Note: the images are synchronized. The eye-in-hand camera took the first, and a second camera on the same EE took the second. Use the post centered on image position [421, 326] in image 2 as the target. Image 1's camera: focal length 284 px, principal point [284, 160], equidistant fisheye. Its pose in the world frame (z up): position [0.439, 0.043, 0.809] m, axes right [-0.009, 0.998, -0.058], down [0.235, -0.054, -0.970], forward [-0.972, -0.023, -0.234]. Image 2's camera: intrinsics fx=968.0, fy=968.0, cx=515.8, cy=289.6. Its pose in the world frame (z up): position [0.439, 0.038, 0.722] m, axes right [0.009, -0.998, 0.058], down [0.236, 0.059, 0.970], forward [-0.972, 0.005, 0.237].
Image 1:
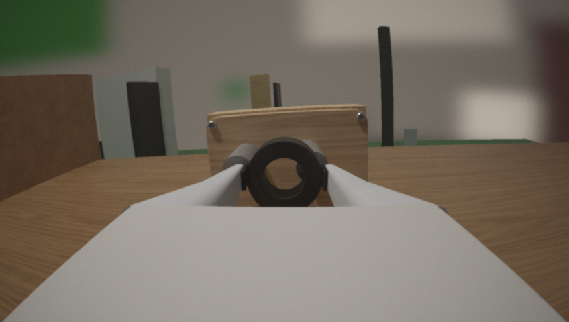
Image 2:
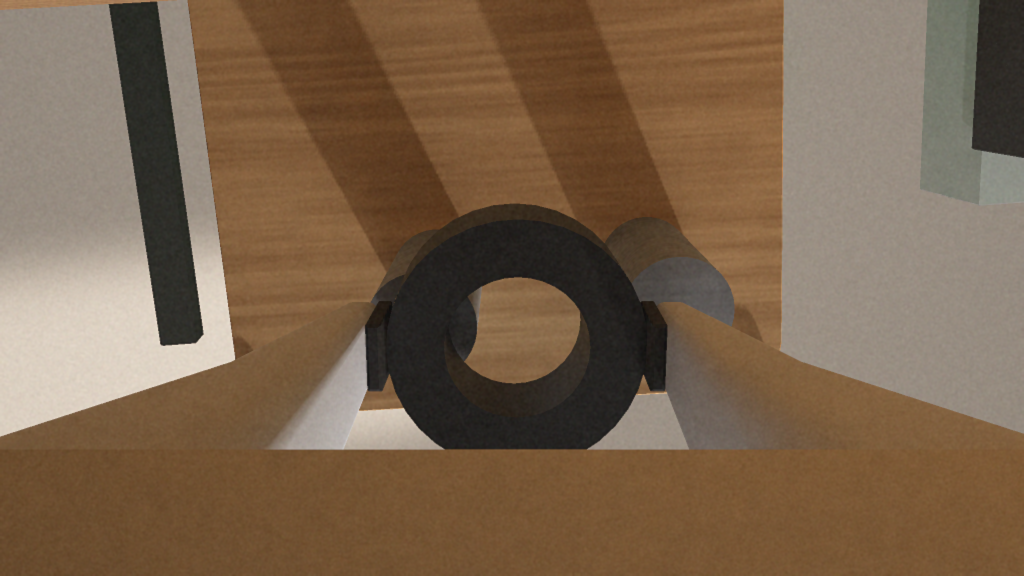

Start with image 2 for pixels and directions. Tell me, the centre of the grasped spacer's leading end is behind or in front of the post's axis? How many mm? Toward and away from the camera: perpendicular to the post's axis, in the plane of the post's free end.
3.9 mm in front
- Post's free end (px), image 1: [312, 167]
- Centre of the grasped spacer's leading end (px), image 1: [285, 170]
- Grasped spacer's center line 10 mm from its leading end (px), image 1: [284, 175]
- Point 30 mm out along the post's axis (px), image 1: [317, 183]
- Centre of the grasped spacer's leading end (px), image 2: [514, 320]
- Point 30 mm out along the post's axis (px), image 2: [402, 385]
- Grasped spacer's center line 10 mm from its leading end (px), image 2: [516, 337]
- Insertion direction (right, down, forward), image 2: [-0.01, -0.24, 0.97]
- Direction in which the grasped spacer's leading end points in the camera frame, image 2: [-0.03, -0.24, 0.97]
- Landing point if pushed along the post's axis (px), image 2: [514, 317]
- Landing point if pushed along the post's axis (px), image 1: [285, 170]
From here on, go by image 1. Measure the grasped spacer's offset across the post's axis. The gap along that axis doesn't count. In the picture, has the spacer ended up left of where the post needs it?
Yes
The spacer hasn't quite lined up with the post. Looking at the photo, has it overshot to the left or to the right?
It has overshot to the left.
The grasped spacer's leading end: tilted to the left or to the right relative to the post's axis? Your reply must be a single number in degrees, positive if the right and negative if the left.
+1
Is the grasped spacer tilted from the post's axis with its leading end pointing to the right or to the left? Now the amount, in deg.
1° right
